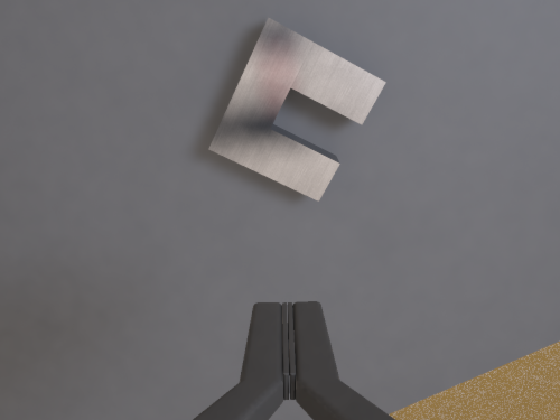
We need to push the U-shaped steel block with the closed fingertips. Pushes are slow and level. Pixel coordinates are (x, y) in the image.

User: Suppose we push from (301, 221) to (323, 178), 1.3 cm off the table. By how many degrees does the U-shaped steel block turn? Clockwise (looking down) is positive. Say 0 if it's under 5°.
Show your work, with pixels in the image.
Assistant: In the image, it goes mostly up.
The center of mass is at (289, 111).
The push's line passes right of the center of mass.
Pushing up, right of the center of mass, turns it counterclockwise.
Answer: -13
